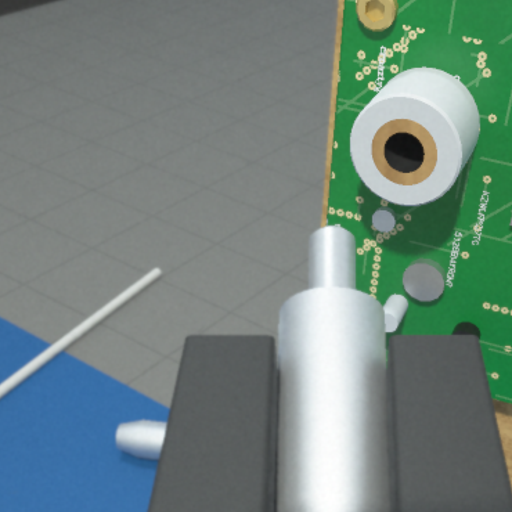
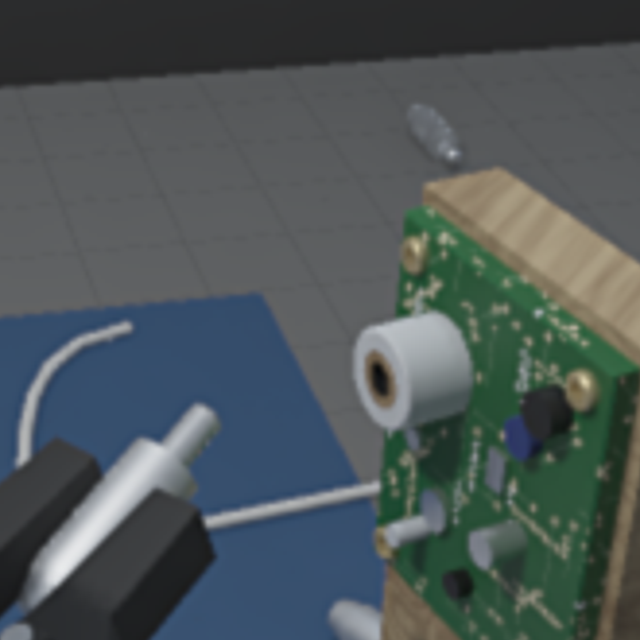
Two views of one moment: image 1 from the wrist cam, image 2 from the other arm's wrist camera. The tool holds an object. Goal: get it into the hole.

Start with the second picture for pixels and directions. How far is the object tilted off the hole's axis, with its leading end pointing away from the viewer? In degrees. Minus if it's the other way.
1
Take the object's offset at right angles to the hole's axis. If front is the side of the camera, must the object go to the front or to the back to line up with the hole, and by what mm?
To the back, 1.2 mm.
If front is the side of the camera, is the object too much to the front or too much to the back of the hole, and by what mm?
Too much to the front, 1.2 mm.
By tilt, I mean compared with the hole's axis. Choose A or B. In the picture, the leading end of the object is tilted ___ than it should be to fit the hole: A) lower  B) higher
B
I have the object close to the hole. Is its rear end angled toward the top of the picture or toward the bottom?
Bottom
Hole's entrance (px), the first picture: [404, 152]
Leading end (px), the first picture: [332, 235]
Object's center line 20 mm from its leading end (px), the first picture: [332, 386]
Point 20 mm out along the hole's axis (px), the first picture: [360, 211]
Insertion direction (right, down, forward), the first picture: [0.34, -0.59, 0.73]
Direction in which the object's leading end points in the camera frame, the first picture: [0.00, -0.91, 0.41]
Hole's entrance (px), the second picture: [380, 379]
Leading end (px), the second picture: [209, 414]
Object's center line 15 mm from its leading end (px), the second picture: [149, 485]
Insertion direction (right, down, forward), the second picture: [0.89, -0.21, 0.40]
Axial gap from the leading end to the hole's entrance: 31.0 mm
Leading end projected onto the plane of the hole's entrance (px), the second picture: [381, 369]
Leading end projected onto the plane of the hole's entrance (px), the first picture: [405, 139]
